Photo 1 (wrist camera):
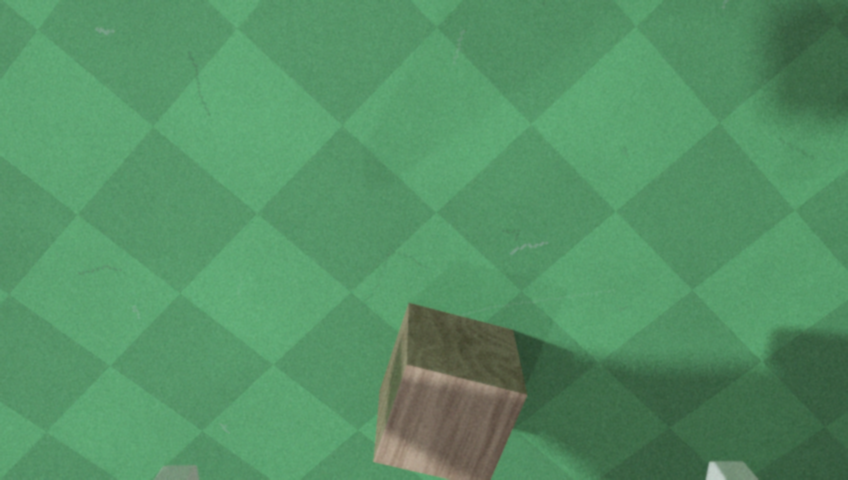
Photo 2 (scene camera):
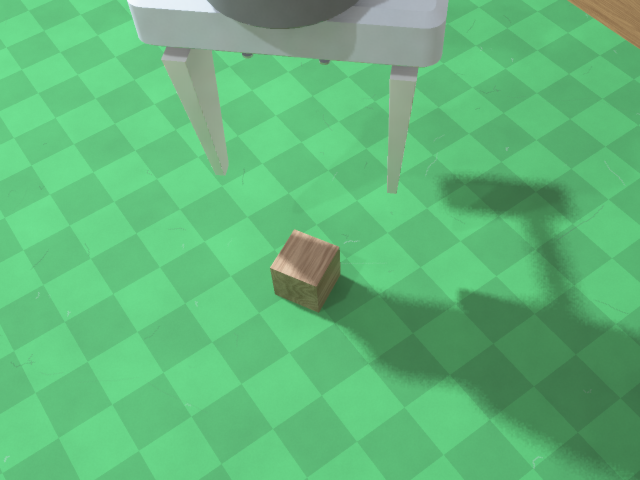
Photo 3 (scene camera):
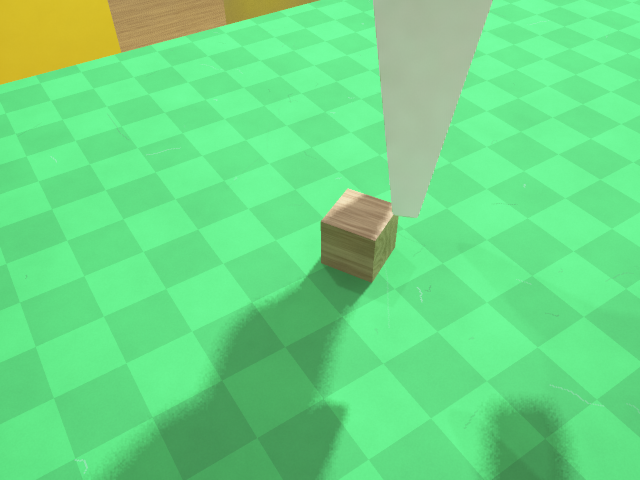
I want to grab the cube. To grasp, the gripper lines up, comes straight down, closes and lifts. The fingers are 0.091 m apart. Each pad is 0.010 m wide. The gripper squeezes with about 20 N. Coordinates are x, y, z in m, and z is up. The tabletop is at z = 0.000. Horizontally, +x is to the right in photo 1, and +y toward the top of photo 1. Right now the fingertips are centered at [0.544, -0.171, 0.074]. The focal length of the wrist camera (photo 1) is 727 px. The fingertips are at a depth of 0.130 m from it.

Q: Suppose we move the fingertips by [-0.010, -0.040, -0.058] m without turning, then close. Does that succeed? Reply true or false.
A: false

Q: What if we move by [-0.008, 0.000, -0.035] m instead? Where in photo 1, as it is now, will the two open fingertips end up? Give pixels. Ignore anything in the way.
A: [206, 370] and [613, 368]

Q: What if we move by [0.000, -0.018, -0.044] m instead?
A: [258, 412] and [630, 409]
